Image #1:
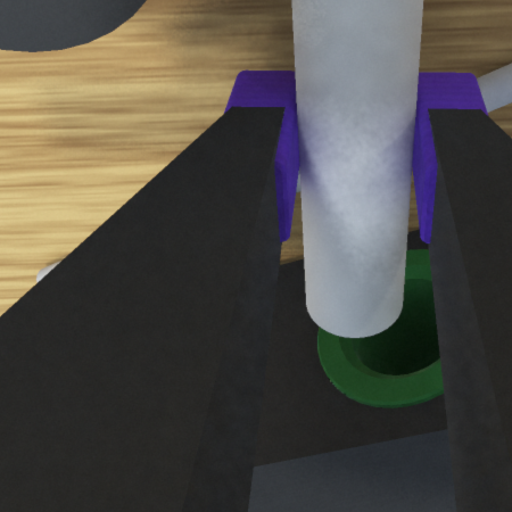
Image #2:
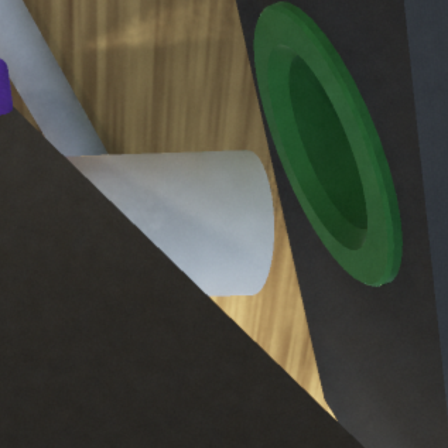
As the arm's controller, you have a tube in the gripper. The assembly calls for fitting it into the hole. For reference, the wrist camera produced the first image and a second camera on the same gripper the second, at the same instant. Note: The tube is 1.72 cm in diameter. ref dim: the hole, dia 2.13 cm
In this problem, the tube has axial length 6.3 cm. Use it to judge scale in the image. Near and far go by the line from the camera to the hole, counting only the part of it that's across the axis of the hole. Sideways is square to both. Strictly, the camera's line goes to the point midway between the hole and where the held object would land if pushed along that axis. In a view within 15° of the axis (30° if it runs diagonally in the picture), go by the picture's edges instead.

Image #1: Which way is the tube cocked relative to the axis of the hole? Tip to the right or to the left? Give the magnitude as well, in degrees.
19.9 degrees left
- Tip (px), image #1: (354, 298)
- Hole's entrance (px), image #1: (401, 317)
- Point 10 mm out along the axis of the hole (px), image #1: (384, 283)
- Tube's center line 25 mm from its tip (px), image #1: (355, 186)
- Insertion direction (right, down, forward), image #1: [0.33, 0.77, 0.55]
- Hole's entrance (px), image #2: (313, 148)
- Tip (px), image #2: (247, 222)
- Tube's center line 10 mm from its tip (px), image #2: (163, 225)
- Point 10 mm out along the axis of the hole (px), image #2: (228, 179)
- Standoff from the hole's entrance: 9.3 mm
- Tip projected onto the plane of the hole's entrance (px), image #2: (325, 194)
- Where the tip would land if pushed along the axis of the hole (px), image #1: (371, 330)
